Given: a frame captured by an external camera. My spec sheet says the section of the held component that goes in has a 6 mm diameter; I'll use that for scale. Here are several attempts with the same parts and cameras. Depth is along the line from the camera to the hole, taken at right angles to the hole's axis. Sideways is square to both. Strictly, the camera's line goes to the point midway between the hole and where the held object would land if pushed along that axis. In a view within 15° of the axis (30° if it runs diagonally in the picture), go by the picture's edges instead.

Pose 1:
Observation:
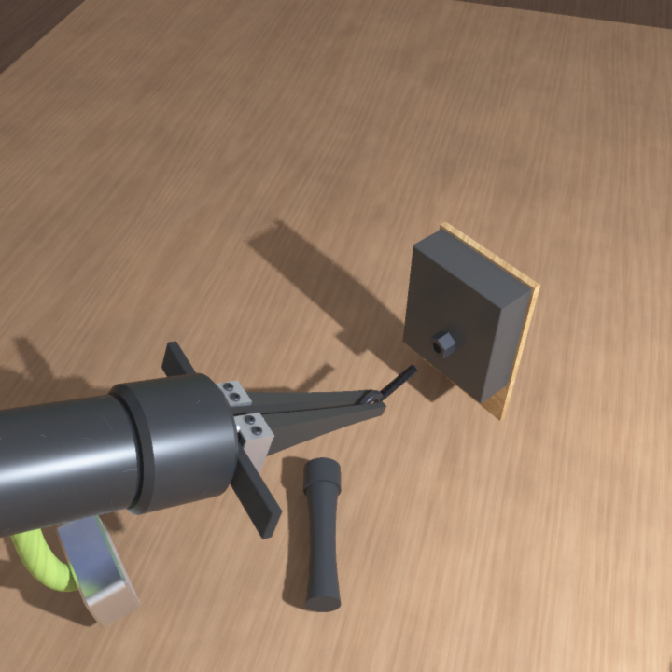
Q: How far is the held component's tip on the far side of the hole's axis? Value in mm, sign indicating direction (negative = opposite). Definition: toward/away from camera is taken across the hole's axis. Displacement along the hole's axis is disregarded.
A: 5.0
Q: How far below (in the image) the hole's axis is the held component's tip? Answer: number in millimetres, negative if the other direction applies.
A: 2.6
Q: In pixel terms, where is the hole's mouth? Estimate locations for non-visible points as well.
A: [436, 348]
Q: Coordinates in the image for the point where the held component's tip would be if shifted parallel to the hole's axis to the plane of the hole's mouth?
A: [435, 354]

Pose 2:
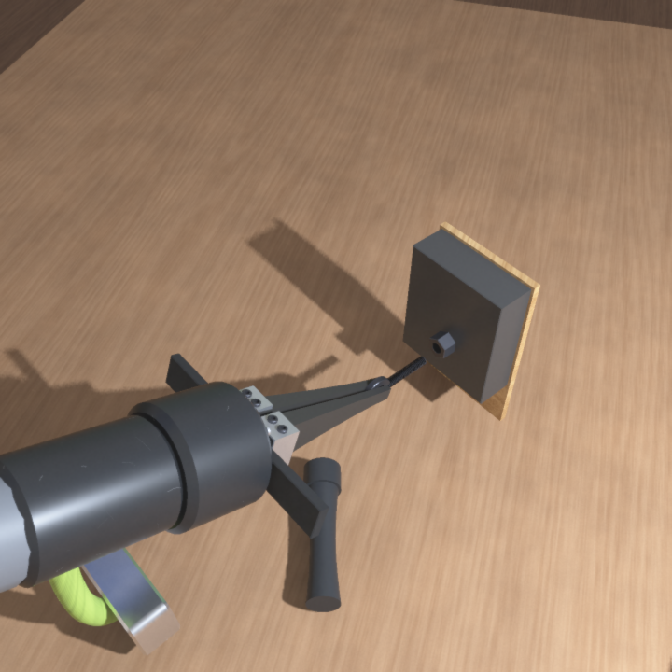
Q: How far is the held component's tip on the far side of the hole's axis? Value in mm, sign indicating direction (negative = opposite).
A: 3.1
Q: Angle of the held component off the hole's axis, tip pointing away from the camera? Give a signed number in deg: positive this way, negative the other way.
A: 0
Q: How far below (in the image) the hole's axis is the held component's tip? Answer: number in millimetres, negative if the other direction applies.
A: 1.4
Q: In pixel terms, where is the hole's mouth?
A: [436, 348]
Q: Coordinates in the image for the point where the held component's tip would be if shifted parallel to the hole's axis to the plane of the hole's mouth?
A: [435, 351]

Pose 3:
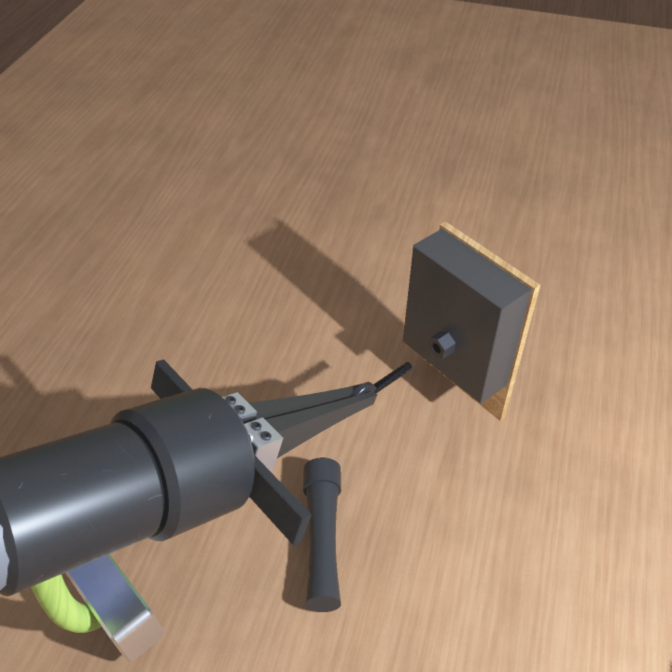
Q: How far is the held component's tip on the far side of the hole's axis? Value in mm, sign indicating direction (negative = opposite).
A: 7.2
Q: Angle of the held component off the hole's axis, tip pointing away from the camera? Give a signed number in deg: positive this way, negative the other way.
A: 0
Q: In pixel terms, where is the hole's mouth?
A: [436, 348]
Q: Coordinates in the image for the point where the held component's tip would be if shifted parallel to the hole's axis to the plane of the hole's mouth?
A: [430, 351]

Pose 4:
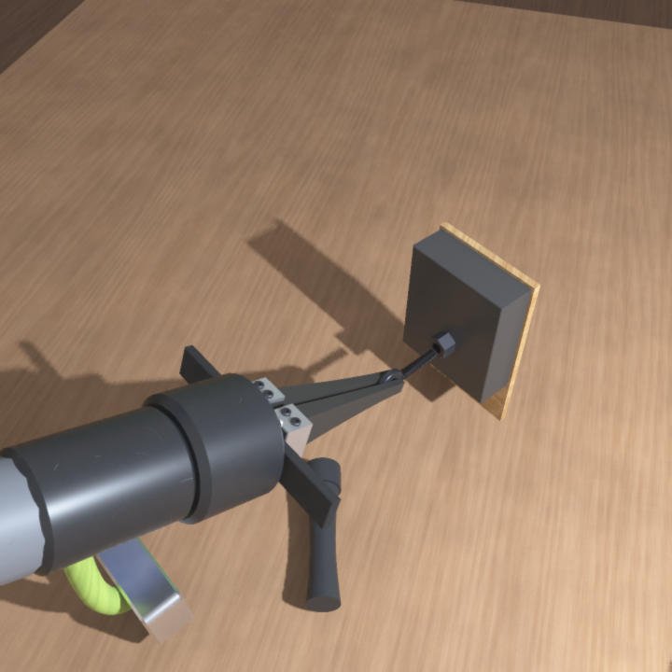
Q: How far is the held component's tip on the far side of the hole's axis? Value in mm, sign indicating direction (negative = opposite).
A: 1.3
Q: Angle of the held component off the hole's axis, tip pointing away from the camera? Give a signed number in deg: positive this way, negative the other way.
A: 3
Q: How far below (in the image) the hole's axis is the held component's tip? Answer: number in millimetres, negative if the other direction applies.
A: 1.3
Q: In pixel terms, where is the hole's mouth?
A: [436, 348]
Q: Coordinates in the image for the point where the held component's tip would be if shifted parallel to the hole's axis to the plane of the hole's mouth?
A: [436, 350]
